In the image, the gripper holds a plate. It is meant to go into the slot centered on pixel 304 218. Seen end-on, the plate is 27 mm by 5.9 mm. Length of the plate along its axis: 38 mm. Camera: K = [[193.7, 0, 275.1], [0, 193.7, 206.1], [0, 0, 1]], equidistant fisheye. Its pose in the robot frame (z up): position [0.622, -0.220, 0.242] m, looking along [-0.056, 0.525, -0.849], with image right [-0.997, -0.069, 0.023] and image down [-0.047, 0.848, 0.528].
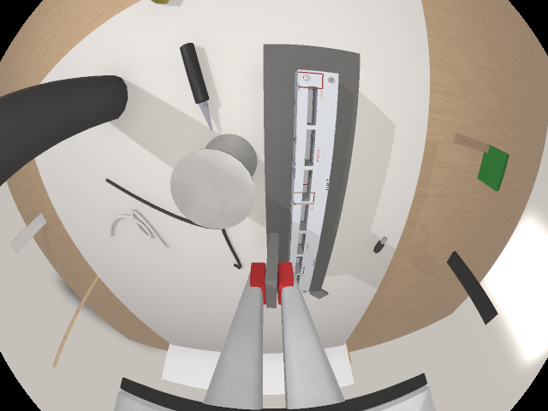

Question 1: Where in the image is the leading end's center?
[274, 248]
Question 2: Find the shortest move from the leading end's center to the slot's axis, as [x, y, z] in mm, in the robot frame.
[-26.8, 3.2, 0.0]
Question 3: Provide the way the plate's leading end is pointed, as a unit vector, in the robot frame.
[-0.06, 0.00, -1.00]
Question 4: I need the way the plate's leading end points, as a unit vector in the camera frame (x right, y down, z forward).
[0.03, -0.53, 0.85]
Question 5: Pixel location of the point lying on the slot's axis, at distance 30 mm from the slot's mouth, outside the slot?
[309, 241]
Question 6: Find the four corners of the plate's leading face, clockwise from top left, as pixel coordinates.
[269, 232], [278, 232], [278, 261], [269, 261]
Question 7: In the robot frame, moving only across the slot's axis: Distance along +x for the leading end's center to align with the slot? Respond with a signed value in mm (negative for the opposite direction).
-26.8
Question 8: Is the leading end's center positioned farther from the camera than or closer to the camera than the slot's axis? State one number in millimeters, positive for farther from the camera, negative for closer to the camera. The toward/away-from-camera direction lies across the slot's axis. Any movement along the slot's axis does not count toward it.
-9.0
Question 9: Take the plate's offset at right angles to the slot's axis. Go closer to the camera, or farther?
Farther.
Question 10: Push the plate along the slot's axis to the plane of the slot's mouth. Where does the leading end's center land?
[273, 214]
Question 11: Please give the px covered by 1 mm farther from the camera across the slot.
0.9
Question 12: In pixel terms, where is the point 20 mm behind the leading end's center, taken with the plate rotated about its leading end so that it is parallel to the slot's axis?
[274, 271]
